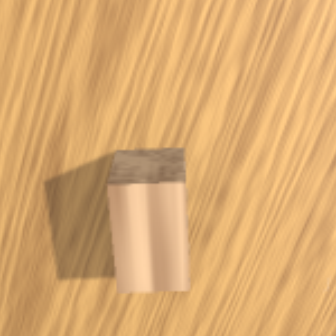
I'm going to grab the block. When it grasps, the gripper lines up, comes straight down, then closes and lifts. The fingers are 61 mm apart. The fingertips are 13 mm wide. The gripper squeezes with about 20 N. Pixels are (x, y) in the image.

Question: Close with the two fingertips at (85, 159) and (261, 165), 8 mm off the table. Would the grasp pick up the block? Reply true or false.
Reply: true
